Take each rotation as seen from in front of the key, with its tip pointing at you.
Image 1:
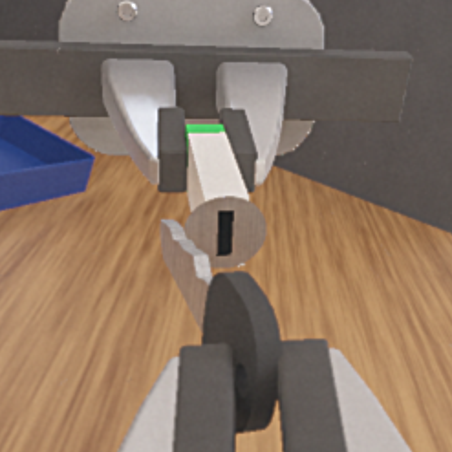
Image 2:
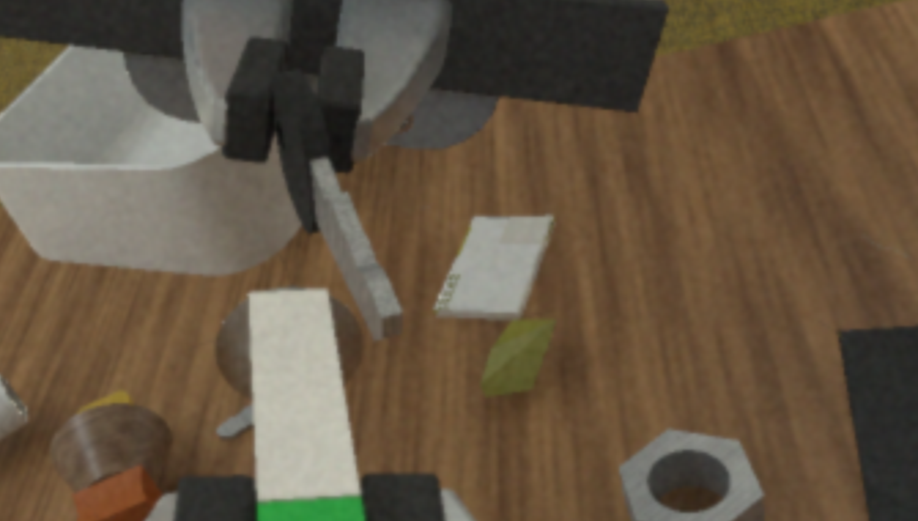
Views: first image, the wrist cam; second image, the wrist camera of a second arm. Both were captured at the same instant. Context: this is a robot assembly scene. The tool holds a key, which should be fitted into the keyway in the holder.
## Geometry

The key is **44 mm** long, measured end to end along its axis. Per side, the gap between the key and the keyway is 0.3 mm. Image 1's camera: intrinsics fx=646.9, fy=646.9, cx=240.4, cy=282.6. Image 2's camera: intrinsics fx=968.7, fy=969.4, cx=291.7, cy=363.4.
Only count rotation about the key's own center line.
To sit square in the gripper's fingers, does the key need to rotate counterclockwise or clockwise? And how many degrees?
Clockwise, 11°
